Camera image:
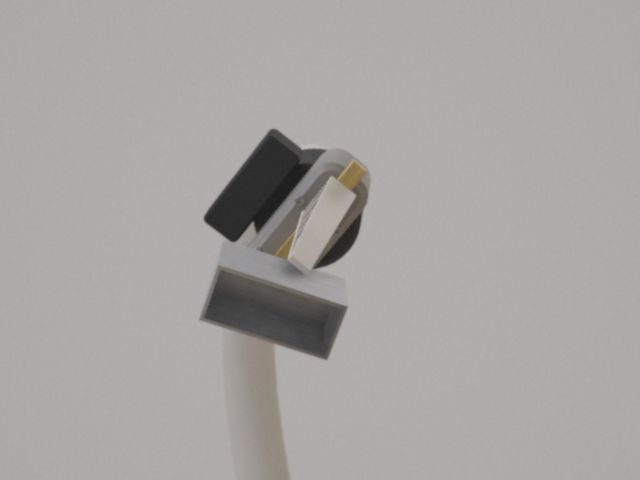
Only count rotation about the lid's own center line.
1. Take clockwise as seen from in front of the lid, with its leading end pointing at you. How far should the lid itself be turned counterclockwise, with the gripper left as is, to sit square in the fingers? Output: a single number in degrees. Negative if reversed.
-19
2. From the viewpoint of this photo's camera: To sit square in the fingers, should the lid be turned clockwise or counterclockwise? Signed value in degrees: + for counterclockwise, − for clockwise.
-19
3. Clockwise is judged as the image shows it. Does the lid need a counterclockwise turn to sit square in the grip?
No
